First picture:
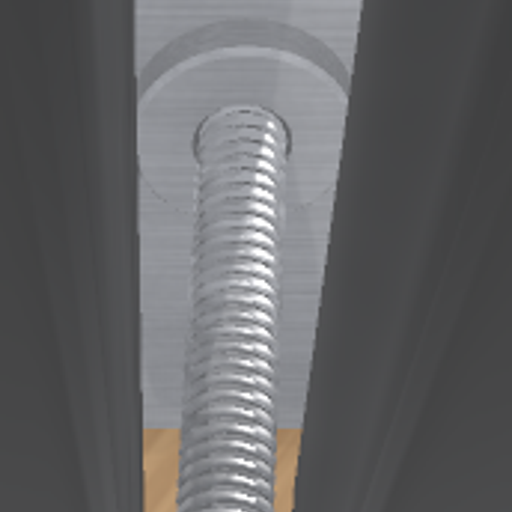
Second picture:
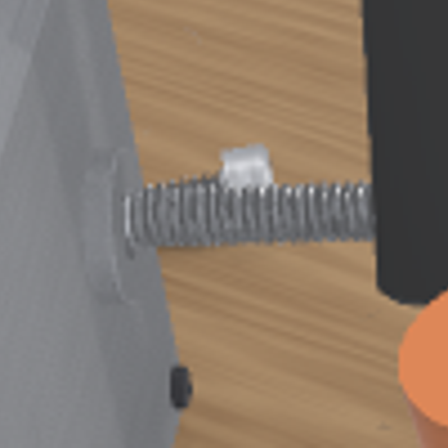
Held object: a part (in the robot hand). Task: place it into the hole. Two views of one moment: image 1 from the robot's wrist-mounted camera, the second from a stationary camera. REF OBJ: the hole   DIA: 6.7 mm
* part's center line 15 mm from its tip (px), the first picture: (234,312)
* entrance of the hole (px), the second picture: (129,226)
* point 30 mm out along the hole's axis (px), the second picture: (433,209)
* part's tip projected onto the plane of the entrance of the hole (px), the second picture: (127,218)
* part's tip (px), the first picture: (242,136)
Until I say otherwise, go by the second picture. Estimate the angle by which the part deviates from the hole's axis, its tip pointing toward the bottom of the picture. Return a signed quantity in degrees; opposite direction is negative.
-1
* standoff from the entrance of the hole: 0 mm
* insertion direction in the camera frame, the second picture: [-0.98, 0.08, 0.18]
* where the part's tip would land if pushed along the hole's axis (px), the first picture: (242,133)
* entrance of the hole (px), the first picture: (242,144)
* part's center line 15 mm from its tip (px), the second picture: (280,213)
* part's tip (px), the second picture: (130,218)
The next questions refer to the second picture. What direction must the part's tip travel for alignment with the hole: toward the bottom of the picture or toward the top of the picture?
down
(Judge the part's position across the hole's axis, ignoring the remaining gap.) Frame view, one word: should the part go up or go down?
down
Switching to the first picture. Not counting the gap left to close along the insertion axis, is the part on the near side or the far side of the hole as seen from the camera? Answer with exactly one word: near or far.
near
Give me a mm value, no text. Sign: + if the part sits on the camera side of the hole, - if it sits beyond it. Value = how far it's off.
1
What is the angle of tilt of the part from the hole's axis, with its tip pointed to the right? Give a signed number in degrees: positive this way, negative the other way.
+2
